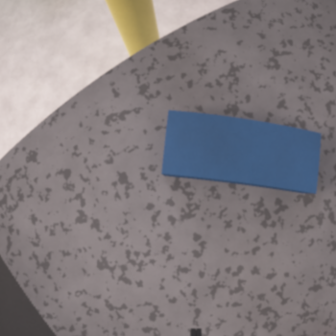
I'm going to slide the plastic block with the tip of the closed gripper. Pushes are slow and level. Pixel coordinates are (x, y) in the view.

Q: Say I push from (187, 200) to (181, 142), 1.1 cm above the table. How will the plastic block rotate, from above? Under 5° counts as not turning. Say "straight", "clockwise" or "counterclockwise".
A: clockwise
